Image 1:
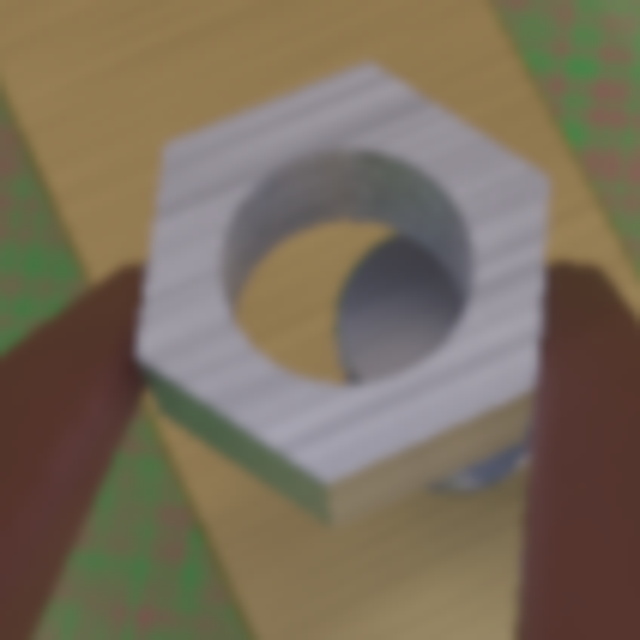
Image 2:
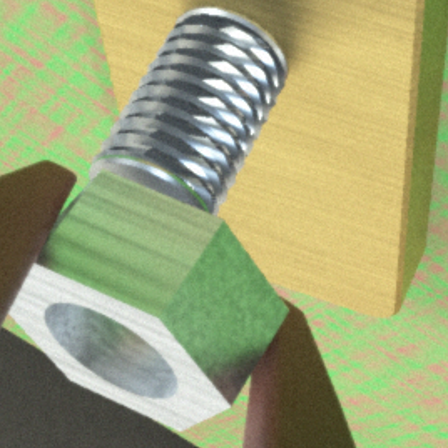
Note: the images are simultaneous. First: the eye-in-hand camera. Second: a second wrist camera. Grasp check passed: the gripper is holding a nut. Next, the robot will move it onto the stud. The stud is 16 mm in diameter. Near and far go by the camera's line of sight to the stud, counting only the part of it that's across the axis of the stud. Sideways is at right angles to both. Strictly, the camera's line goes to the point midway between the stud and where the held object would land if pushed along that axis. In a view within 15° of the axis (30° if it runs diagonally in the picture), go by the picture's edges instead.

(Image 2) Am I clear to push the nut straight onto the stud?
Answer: No. Tilt the nut's rear end 5° right, pivoting on its leading end. Move the nut 5.7 mm left and 2.4 mm away from the camera. Then slide it straight on.
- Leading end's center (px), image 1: (352, 329)
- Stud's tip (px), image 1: (435, 316)
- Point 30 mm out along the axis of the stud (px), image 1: (397, 161)
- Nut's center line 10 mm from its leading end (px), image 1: (349, 283)
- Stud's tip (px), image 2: (147, 203)
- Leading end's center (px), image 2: (174, 258)
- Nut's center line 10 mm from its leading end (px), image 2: (128, 326)
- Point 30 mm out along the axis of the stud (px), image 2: (24, 423)
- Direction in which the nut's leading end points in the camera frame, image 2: [0.44, -0.75, 0.50]
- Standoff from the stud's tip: 5.8 mm
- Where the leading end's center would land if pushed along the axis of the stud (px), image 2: (195, 218)
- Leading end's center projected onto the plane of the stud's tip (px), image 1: (361, 354)

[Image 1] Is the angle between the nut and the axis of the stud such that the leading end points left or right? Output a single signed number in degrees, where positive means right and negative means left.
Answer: -5

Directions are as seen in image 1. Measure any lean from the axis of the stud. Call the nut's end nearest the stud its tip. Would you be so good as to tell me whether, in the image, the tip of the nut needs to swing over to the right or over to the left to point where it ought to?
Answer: It needs to swing 5° over to the right.

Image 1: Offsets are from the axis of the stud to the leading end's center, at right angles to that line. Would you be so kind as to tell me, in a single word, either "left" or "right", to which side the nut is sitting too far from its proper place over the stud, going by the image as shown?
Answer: left

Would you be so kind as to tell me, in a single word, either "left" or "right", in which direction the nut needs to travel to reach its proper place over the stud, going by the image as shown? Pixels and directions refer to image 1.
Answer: right
